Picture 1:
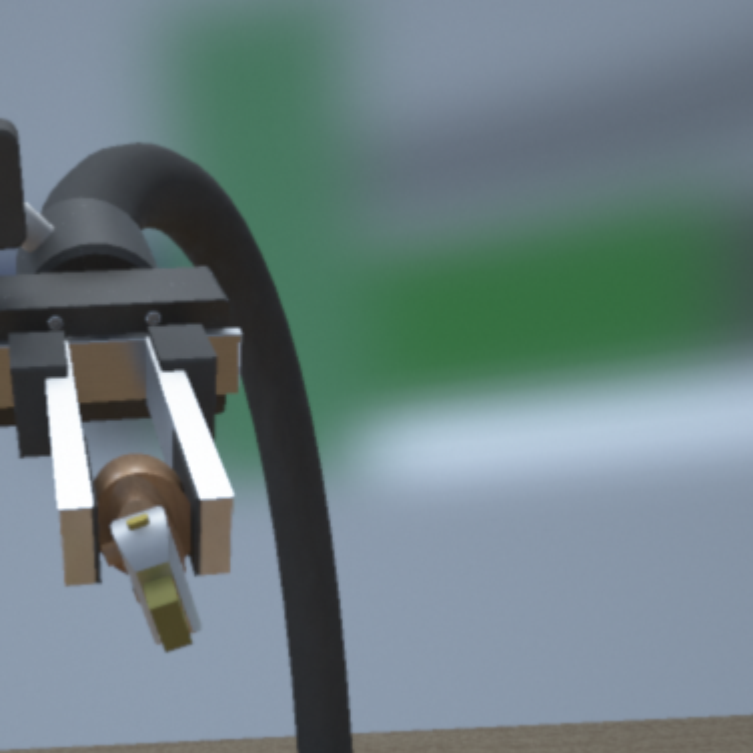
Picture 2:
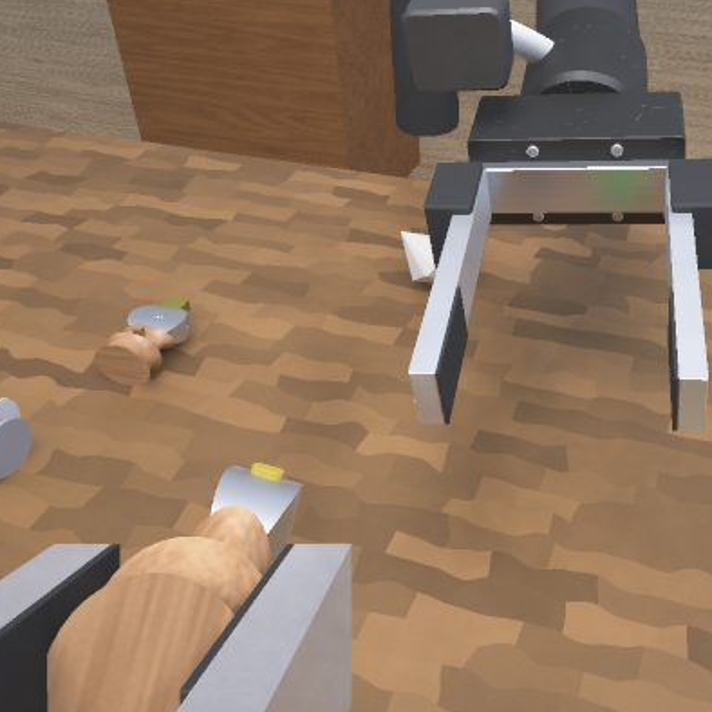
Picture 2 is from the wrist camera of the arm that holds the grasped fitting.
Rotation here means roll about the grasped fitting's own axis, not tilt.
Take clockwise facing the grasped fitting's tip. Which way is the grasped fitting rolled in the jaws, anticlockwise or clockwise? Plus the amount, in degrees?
Anticlockwise, 16°
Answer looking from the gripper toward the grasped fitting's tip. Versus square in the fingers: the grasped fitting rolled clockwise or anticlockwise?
Clockwise
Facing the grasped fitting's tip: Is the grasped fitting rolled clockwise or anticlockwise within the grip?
Anticlockwise
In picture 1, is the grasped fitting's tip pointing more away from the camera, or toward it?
Toward
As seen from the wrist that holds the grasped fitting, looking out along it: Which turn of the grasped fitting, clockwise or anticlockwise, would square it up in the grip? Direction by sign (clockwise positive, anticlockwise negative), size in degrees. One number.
-16
